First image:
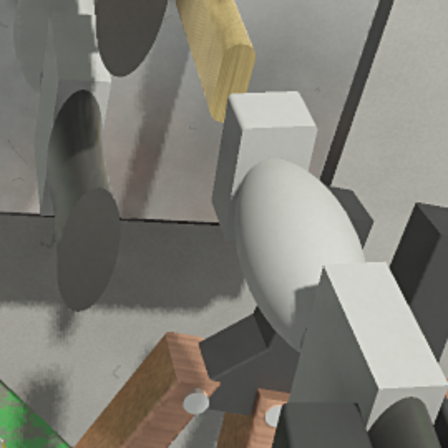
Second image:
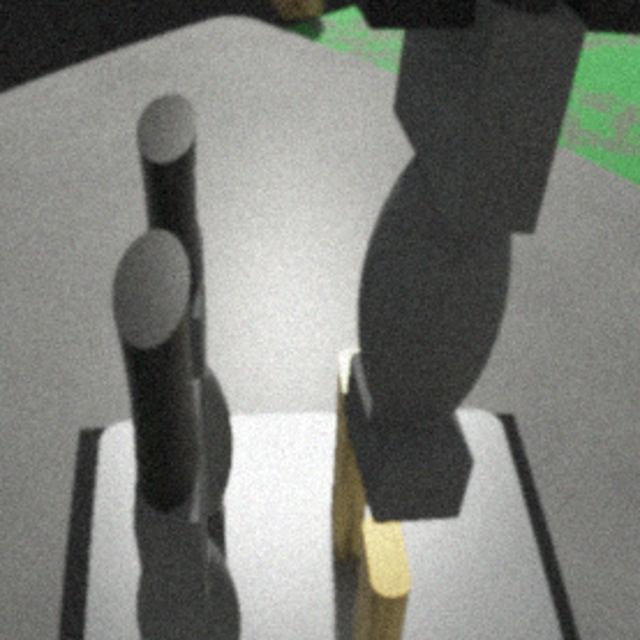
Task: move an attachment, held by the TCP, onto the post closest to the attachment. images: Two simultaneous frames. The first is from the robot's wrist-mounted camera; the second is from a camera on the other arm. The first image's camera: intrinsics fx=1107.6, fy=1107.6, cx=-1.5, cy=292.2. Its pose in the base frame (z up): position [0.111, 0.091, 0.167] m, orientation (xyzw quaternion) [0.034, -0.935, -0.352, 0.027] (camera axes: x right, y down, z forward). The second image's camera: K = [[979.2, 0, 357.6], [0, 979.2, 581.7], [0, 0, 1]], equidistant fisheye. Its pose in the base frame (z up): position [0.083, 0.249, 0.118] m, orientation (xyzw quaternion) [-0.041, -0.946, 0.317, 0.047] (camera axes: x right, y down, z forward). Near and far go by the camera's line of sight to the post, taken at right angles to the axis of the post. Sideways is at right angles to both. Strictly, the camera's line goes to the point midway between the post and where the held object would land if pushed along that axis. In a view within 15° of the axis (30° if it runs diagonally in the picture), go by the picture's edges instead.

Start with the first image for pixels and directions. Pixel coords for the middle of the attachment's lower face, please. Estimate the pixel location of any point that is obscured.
[253, 148]
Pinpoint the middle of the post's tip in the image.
[232, 84]
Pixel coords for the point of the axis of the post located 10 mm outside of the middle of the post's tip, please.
[245, 120]
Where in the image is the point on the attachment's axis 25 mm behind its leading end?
[303, 265]
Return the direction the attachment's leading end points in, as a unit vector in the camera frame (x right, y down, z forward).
[-0.07, -0.67, 0.74]
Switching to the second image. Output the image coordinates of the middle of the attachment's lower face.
[398, 461]
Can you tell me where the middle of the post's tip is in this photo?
[387, 553]
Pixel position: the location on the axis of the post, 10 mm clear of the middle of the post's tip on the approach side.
[394, 500]
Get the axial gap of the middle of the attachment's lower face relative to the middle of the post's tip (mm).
17
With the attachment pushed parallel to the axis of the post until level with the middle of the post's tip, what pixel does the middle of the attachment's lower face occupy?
[386, 555]
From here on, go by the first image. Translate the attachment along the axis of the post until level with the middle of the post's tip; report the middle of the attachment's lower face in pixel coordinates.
[231, 85]
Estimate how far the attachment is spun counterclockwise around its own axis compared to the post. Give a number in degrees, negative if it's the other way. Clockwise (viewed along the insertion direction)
5
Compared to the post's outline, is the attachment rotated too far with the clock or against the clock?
against
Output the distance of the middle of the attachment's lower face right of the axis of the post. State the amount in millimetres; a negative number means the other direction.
0
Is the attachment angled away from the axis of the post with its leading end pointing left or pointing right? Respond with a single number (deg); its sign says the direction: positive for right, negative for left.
-2
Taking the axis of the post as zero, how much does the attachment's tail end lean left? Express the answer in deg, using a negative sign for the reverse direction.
-2
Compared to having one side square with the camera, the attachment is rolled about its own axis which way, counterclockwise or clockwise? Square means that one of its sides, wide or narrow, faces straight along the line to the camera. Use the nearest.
clockwise
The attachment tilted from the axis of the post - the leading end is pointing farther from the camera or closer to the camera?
closer
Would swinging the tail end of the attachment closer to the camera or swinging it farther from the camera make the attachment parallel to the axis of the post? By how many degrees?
2 degrees closer
